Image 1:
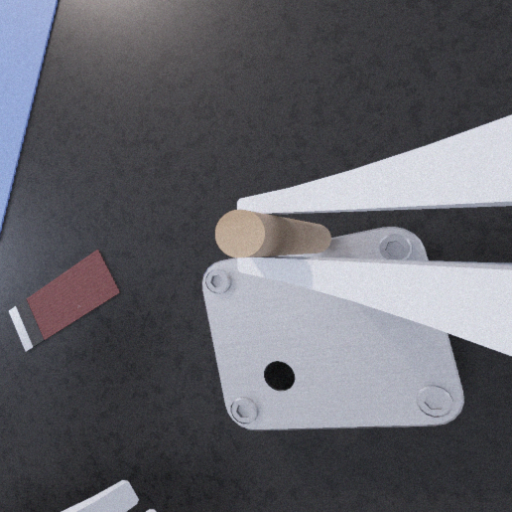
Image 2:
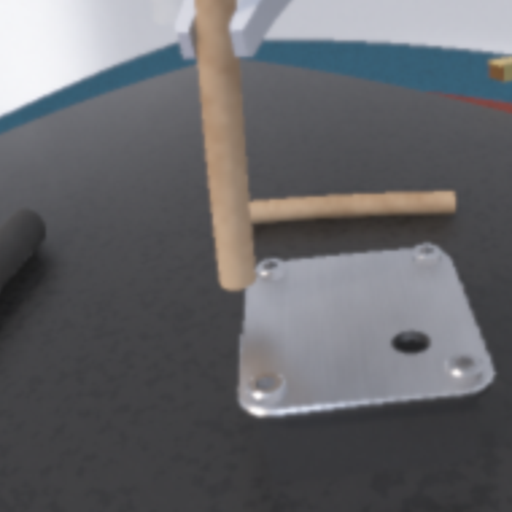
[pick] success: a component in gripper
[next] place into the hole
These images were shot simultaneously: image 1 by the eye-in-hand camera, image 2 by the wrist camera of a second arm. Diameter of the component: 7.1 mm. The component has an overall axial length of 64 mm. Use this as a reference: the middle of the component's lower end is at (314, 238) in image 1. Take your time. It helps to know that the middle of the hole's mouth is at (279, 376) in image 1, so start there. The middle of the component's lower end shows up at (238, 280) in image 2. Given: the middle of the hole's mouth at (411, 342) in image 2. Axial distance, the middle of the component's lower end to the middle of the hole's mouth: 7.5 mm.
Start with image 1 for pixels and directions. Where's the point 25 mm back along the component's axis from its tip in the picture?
(293, 237)
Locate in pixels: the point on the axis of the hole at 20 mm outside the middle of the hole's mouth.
(256, 387)
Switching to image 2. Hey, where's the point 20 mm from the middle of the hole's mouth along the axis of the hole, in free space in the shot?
(409, 245)
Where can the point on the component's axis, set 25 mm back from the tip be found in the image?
(226, 161)
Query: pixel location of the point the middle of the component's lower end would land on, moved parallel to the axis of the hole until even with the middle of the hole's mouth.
(244, 312)
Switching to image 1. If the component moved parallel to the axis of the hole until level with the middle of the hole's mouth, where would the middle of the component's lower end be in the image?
(321, 240)
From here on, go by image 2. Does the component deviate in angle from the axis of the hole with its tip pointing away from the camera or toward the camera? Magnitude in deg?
1 degree toward
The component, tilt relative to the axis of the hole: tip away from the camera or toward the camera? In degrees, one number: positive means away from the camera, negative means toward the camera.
-1
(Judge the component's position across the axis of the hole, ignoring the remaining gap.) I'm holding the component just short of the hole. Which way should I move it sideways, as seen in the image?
Right.
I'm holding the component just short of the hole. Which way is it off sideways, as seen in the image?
Left.
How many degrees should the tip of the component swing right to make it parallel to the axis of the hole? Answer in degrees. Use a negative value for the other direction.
3
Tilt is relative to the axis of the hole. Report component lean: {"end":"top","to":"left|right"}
{"end":"top","to":"right"}
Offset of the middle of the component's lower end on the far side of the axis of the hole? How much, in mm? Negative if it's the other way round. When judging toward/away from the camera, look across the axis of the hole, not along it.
17.3
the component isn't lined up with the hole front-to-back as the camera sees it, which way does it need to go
forward, toward the camera
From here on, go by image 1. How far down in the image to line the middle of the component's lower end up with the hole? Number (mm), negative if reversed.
34.2
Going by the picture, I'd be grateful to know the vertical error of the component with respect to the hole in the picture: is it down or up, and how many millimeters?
Up, 34.2 mm
